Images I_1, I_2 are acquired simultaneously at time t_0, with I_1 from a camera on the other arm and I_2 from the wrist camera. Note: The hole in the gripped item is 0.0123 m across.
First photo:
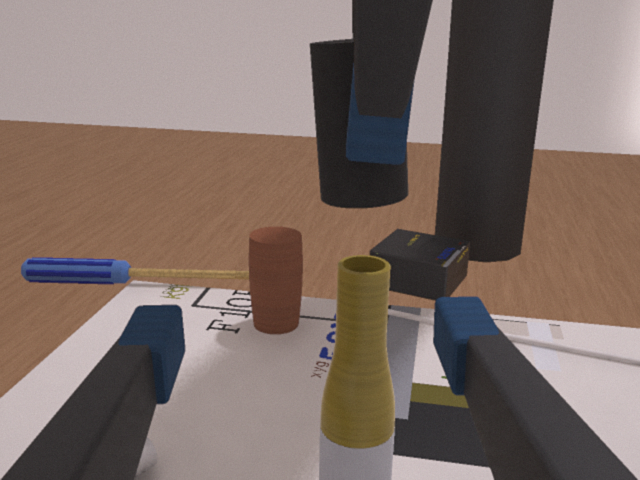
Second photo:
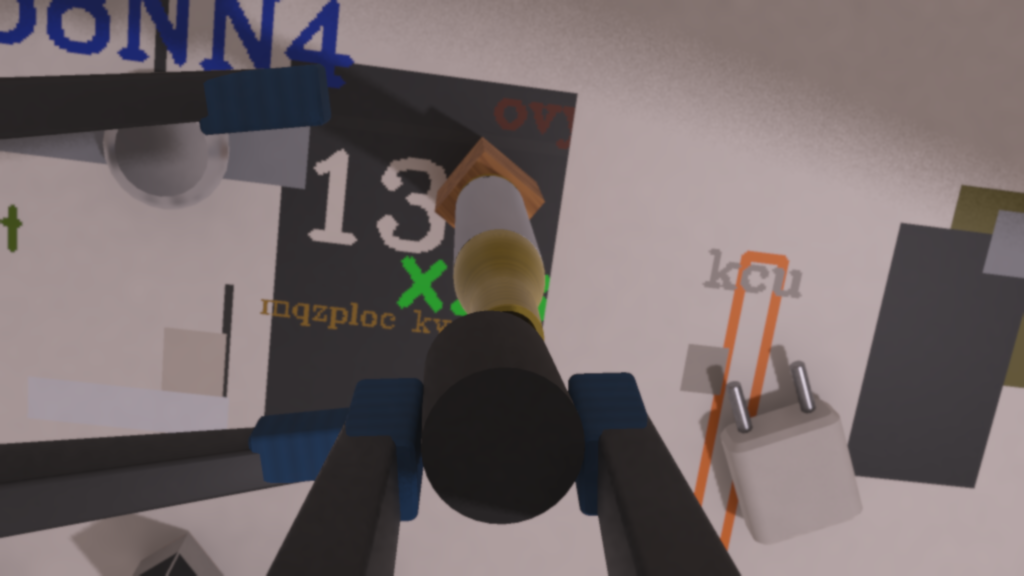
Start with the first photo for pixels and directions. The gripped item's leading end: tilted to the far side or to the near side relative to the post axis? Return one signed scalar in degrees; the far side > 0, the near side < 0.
-2

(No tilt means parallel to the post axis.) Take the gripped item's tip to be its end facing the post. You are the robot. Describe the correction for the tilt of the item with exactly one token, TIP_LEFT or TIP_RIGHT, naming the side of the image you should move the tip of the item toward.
TIP_LEFT

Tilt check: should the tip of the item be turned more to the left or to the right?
left

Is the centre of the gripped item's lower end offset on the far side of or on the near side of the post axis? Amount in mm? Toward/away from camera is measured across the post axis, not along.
near side, 3.2 mm

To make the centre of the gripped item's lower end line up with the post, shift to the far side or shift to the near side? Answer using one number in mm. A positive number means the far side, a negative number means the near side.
3.2

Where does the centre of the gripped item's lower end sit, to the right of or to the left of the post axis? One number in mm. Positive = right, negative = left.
-0.4

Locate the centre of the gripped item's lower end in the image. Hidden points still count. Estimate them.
(364,197)

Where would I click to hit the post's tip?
(363,264)

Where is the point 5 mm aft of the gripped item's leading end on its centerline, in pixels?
(363,171)

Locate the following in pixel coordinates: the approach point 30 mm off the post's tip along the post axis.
(370,116)

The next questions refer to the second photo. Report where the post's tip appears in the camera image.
(507,339)

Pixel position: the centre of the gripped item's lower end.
(488,372)

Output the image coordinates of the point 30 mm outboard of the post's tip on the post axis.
(518,420)

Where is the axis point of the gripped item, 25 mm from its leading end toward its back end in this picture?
(500,434)

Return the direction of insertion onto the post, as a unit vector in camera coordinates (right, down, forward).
[-0.05, -0.26, 0.96]

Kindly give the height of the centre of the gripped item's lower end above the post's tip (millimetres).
15.2 mm

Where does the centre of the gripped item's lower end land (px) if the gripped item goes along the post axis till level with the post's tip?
(485,336)

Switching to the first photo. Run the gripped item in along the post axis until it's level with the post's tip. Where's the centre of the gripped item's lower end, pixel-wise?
(361,270)

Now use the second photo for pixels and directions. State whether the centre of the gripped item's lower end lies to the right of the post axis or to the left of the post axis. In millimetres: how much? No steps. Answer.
left, 3.1 mm

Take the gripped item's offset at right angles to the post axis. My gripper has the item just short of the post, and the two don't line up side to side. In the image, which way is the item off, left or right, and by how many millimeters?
Left, 3.1 mm

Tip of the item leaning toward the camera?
No

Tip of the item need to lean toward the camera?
Yes
